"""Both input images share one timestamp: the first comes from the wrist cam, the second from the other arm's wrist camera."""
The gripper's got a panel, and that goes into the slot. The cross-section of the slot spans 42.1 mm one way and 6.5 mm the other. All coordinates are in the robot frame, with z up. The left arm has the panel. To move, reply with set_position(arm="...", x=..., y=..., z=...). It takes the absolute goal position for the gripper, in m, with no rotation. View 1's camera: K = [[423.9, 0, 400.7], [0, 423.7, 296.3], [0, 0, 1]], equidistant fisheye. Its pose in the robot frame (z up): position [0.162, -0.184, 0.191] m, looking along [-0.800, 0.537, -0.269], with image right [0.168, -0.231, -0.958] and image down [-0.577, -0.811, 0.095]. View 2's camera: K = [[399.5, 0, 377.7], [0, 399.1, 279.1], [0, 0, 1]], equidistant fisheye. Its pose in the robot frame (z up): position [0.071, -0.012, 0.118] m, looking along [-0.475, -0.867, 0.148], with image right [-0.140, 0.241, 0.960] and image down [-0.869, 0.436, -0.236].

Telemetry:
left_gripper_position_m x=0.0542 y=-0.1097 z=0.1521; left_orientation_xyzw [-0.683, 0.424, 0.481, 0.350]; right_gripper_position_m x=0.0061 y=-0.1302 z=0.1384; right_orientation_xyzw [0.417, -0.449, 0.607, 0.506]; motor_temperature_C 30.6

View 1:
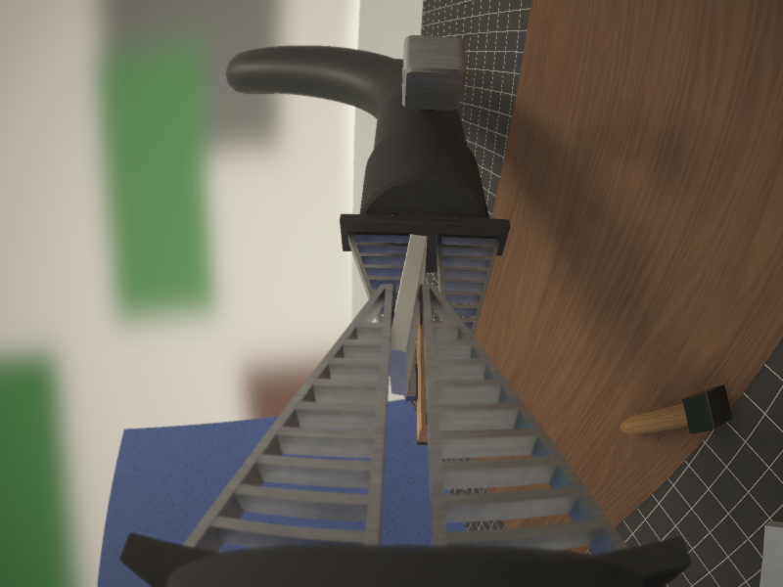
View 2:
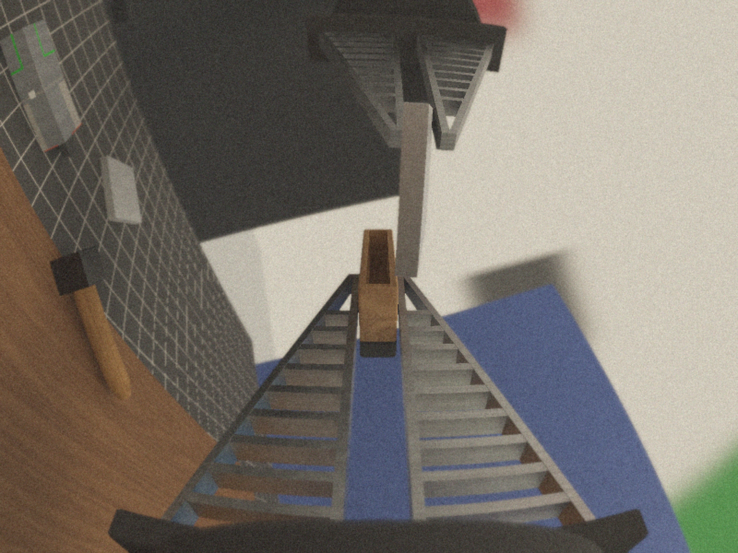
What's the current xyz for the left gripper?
x=0.0542 y=-0.1097 z=0.1521
